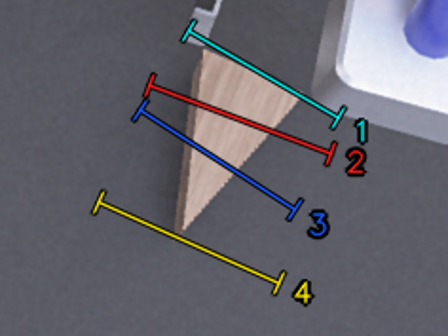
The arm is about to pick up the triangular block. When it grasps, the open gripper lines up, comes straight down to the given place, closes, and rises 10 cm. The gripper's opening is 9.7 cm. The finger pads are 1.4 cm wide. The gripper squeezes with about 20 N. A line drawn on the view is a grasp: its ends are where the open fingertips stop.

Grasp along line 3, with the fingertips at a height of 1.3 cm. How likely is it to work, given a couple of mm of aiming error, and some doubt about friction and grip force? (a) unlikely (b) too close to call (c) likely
c
